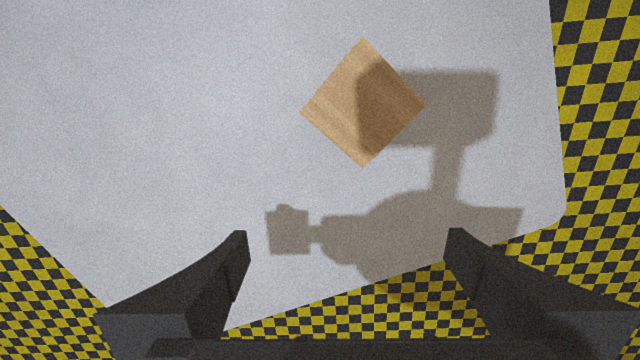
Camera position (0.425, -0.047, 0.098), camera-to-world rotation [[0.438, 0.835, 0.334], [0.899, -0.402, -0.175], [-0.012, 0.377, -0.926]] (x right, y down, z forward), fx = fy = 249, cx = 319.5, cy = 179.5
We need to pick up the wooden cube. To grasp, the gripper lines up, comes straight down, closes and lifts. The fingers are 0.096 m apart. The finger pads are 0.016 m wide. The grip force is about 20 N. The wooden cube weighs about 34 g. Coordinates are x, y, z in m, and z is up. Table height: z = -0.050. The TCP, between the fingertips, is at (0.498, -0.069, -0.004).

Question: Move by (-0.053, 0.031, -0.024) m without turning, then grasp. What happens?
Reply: It's held firmly, and lifts cleanly.
